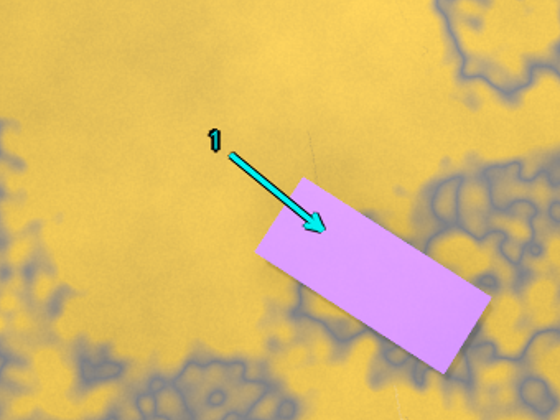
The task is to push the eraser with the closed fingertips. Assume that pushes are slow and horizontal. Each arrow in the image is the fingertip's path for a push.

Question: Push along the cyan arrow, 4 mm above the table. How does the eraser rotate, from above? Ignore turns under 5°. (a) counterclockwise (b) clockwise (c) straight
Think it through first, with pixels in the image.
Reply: The push goes from (232, 155) to (320, 228).
In the image, it goes mostly right.
The center of mass is at (372, 273).
The push's line passes through the center of mass.
Pushing right, through the center of mass, slides it with almost no turn.
Answer: c
